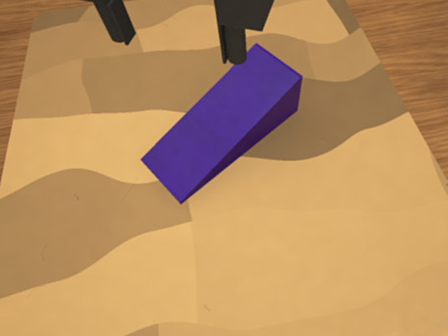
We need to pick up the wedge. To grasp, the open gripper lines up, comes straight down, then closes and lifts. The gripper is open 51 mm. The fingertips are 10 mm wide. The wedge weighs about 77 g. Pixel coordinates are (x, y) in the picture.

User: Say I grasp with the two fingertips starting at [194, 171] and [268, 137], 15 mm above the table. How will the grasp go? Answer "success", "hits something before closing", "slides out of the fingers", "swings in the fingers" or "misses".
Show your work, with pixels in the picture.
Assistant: Way in: clear.
The fingers overlap it by 4 mm from their tips.
They meet a corner or a slope.
That's too steep for friction to hold.
Answer: slides out of the fingers
